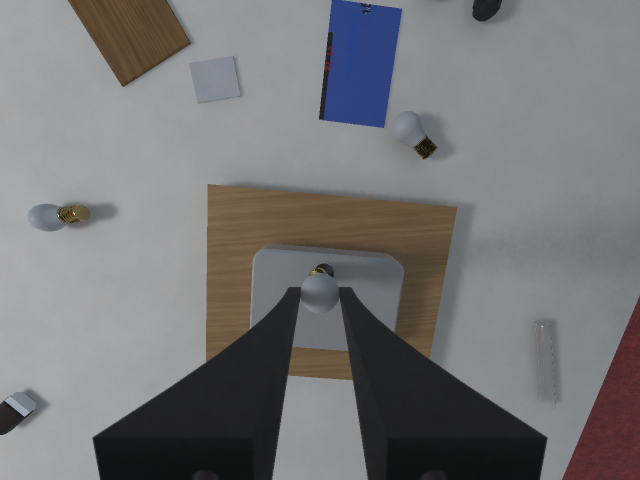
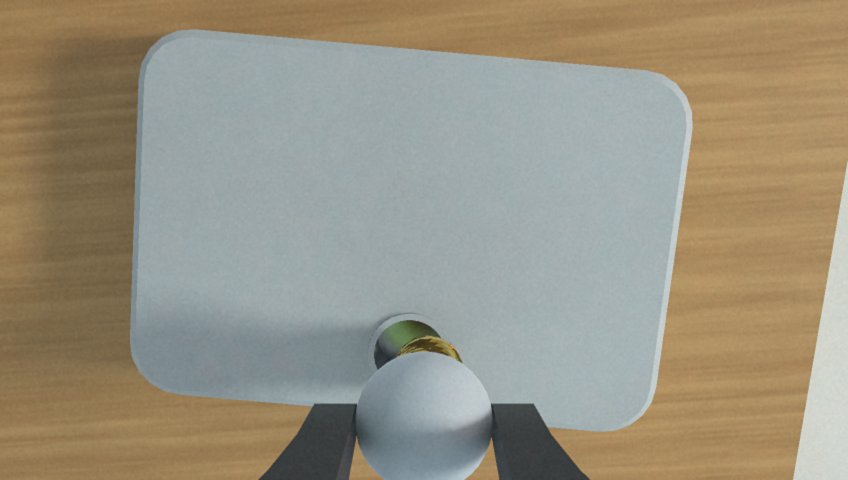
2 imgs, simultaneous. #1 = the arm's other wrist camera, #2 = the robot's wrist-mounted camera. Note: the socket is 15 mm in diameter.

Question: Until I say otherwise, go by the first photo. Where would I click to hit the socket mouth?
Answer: (324, 273)

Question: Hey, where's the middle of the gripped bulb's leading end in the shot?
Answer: (318, 276)

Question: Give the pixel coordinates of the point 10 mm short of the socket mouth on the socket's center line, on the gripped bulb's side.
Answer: (324, 277)

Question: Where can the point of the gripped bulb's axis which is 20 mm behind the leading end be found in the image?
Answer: (319, 287)

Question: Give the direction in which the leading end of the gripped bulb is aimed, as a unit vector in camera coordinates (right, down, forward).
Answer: [-0.03, -0.18, 0.98]

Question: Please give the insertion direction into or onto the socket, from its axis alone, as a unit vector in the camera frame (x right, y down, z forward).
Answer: [-0.01, -0.17, 0.99]

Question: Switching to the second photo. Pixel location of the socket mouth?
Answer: (409, 354)

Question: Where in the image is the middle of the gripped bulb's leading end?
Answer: (429, 368)

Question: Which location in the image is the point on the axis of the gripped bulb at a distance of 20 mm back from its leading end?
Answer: (425, 402)

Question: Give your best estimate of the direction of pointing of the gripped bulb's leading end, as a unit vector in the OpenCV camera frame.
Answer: [0.03, -0.15, 0.99]

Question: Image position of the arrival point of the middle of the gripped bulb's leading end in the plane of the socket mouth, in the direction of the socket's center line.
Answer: (429, 355)

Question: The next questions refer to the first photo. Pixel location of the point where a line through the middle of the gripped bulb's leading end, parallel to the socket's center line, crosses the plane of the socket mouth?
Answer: (318, 273)

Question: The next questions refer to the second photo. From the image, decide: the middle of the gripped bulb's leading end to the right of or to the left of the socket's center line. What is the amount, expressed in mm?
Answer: 4 mm right

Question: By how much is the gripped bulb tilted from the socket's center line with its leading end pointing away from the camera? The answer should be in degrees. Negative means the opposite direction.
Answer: 0.5

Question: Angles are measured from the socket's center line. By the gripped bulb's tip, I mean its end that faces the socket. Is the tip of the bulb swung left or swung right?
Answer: It's swung right.

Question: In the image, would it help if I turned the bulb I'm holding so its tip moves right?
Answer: No
